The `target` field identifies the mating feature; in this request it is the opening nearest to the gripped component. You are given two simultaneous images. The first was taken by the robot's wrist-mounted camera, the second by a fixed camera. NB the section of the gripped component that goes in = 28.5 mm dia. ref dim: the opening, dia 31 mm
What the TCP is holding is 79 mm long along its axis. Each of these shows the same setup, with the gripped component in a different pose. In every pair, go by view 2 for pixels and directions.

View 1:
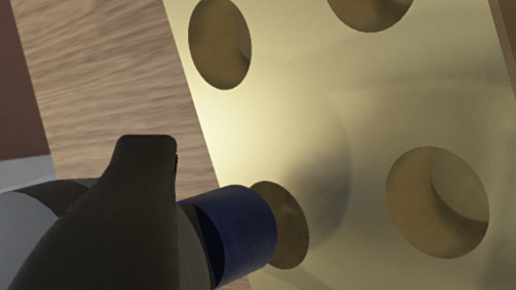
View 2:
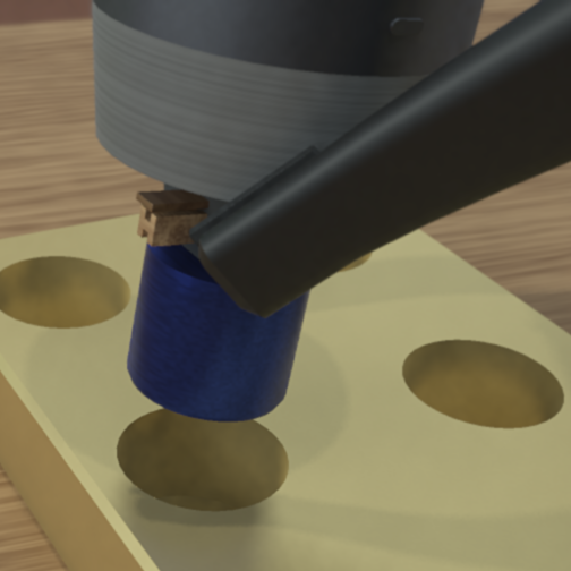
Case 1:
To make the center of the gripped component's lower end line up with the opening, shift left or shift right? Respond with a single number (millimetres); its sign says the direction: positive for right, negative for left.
1
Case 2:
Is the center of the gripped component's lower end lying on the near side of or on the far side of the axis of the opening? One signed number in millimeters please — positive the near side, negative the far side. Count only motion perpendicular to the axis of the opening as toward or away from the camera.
-4
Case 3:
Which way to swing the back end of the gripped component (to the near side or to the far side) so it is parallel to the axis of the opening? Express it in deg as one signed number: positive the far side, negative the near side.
-6
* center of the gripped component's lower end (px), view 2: [205, 381]
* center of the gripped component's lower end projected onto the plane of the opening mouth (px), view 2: [198, 441]

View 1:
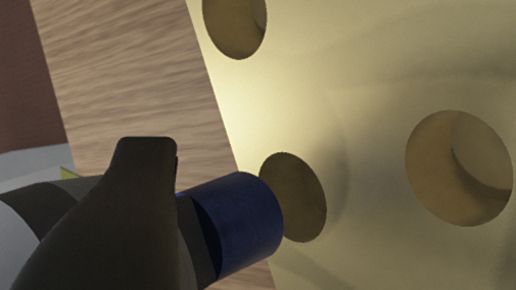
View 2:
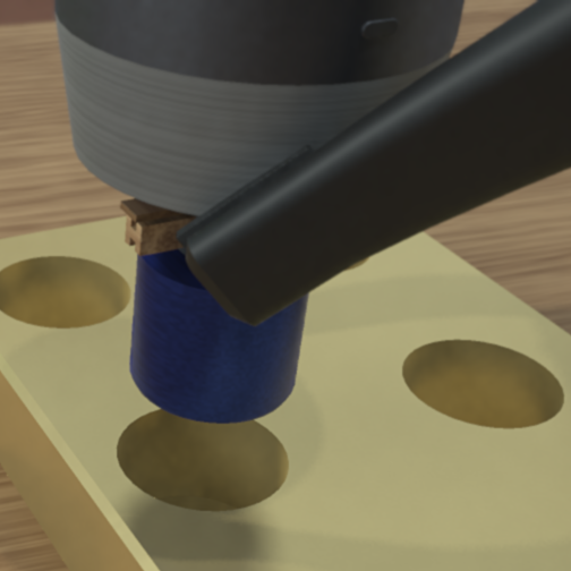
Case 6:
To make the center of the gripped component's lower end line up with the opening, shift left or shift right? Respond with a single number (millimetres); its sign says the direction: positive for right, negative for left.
0
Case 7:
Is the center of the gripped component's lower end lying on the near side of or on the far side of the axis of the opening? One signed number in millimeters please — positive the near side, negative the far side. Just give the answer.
0
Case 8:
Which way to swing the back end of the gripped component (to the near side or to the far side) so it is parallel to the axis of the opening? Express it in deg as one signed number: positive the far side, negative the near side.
0
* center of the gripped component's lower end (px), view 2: [211, 377]
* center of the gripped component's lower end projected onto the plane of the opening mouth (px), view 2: [202, 455]

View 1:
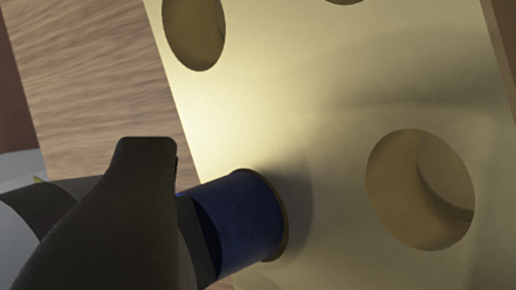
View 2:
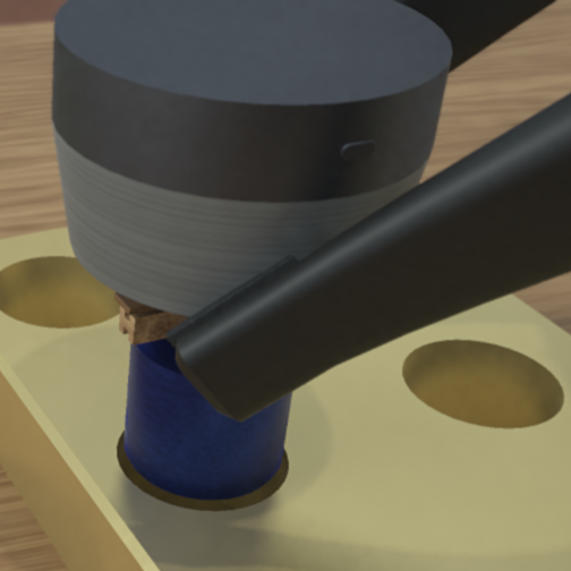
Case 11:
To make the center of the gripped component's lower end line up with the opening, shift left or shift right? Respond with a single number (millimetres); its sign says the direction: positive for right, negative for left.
0
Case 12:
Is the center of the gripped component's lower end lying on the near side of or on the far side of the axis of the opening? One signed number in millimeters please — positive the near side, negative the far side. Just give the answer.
-1
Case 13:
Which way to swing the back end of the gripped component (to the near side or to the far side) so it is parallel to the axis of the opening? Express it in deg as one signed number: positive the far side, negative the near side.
0
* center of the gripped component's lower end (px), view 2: [202, 452]
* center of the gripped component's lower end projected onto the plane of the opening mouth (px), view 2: [201, 452]

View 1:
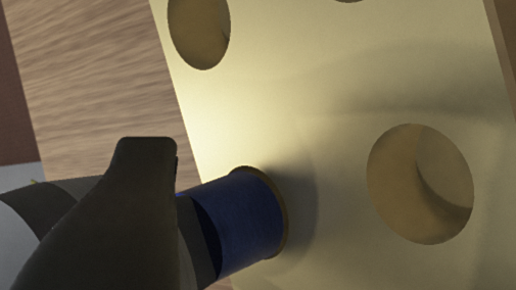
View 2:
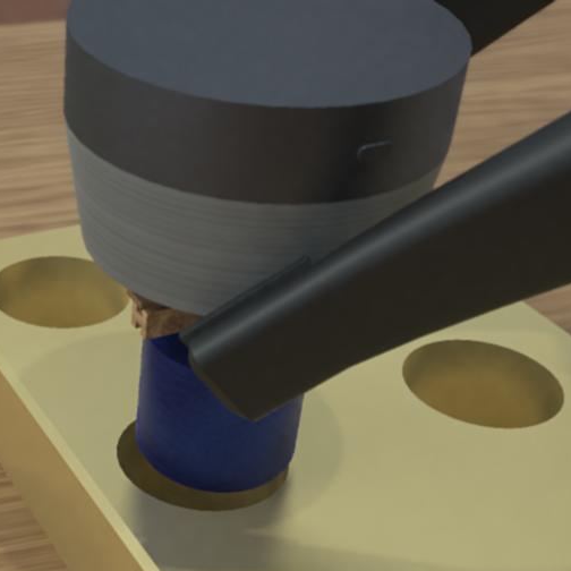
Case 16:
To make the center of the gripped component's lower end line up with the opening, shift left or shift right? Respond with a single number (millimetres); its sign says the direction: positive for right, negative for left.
-2
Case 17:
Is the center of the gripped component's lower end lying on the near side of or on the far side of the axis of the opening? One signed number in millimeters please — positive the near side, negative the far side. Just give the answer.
-1
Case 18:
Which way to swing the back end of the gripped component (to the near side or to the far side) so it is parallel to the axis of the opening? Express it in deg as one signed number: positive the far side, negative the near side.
2
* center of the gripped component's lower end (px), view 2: [214, 442]
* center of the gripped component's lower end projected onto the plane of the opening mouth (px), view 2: [213, 452]

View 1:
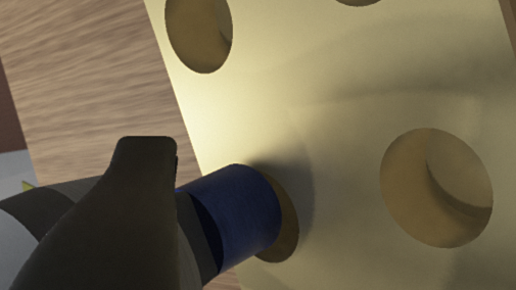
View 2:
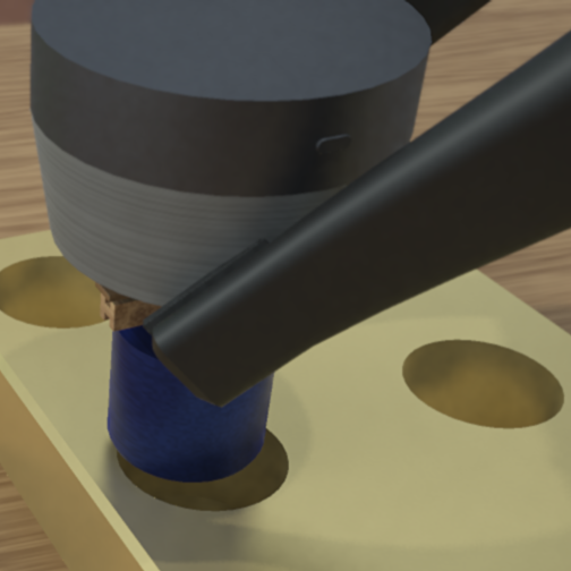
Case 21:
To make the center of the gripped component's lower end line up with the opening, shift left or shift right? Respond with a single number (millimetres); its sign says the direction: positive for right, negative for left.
4
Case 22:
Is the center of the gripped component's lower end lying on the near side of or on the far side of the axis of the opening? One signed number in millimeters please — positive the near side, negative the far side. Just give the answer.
-3
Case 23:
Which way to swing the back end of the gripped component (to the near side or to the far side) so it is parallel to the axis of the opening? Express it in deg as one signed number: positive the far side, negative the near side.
2
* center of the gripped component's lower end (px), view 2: [184, 433]
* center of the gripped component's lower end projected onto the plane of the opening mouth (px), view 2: [184, 442]

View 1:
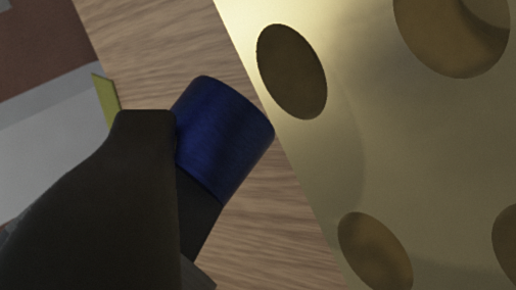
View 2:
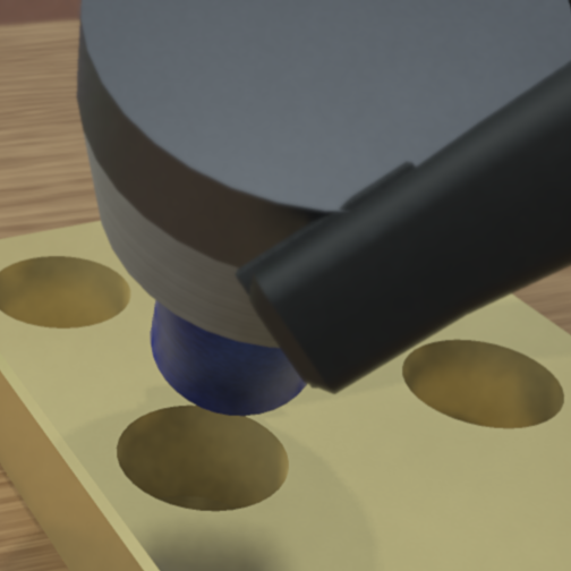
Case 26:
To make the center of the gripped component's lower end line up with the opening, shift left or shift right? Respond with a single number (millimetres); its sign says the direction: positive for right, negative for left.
-3
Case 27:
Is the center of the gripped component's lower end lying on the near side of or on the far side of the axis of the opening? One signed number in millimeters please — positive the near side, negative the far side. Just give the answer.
-1
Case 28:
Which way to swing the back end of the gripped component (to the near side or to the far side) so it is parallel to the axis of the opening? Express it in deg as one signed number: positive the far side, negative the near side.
27
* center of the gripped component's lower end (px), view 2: [232, 345]
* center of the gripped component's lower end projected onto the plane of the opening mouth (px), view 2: [219, 455]
